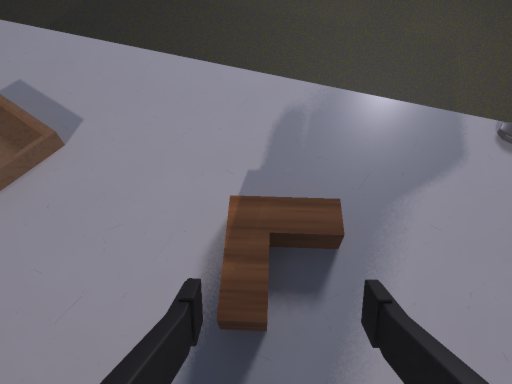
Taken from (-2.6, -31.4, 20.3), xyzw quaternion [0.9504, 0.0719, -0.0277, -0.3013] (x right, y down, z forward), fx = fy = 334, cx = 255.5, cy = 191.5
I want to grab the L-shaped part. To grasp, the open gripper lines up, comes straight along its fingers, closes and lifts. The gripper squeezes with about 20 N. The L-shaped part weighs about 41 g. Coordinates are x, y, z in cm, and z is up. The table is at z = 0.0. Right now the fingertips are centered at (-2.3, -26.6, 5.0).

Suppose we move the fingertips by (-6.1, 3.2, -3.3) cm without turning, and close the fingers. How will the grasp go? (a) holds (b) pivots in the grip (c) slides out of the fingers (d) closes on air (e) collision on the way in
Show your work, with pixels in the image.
Open fingertips: (125, 249) and (245, 250)
Their height above the table: 1.7 cm
Way in: a finger hits the L-shaped part at (245, 281).
Answer: e

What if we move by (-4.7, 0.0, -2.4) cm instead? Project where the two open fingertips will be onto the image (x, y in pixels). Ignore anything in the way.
(121, 300) and (259, 301)

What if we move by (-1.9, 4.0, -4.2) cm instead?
(197, 254) and (312, 255)

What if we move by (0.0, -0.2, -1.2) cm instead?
(204, 312) and (356, 313)

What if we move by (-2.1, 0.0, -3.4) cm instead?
(173, 313) and (307, 314)

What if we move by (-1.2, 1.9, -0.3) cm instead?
(189, 261) and (336, 262)
